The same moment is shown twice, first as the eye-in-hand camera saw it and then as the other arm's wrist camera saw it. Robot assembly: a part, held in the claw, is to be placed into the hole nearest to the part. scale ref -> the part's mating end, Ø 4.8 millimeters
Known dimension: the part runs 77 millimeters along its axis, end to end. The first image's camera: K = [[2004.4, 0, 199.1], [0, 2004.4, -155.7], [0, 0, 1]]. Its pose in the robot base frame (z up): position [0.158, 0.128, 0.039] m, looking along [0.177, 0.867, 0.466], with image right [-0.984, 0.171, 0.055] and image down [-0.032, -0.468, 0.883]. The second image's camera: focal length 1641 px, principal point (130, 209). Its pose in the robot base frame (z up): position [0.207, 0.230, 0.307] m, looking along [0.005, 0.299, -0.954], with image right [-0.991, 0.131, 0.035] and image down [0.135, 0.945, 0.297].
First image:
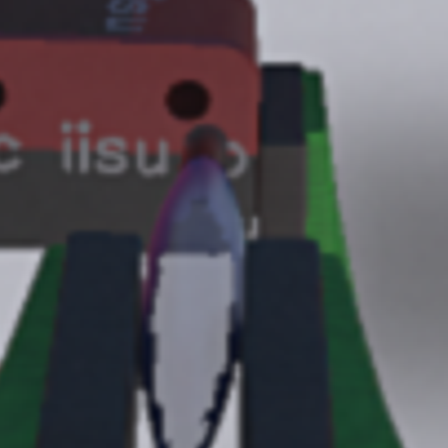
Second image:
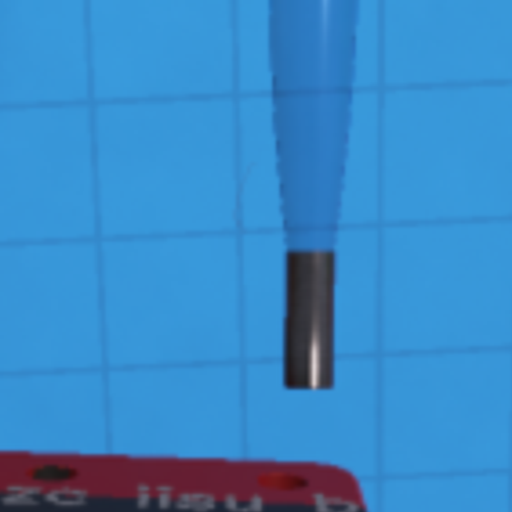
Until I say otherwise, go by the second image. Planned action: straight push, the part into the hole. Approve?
Not yet. Swing the part's tail end 12.7° toward the camera, pivoting on its tip. Move the part 2 mm left. Then slide it straight in.
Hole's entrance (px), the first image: (187, 100)
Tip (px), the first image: (206, 144)
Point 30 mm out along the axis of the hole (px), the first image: (180, 244)
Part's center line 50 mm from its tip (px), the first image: (192, 310)
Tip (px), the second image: (308, 388)
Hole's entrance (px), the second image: (281, 481)
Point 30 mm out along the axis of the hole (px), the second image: (294, 173)
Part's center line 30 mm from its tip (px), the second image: (312, 77)
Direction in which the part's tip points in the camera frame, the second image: [-0.02, 1.00, -0.07]
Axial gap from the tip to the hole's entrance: 9 mm
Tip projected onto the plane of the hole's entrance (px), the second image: (304, 483)
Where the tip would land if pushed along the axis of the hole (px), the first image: (207, 103)
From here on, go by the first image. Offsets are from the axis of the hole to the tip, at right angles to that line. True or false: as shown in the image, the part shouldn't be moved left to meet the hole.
False
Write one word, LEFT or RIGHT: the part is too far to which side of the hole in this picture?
RIGHT
